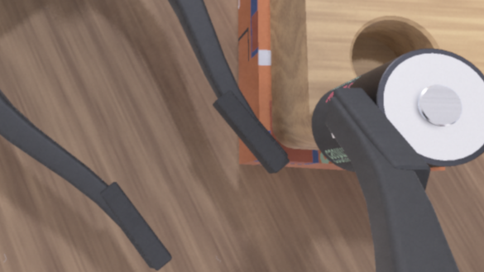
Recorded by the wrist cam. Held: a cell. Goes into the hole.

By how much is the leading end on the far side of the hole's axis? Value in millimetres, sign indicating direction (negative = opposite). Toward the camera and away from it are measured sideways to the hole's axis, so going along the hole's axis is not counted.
-24

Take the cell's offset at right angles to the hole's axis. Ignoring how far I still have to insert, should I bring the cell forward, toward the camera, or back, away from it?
I should bring it back.

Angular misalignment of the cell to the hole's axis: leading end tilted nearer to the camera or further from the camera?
further

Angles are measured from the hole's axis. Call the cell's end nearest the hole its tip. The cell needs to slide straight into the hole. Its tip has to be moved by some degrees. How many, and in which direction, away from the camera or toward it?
2 degrees, toward the camera.
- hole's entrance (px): (396,59)
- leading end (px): (355,127)
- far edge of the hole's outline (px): (434,45)
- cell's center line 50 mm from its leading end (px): (438,105)
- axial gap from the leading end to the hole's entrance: 6 mm
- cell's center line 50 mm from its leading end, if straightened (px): (446,104)
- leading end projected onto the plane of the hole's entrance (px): (348,129)
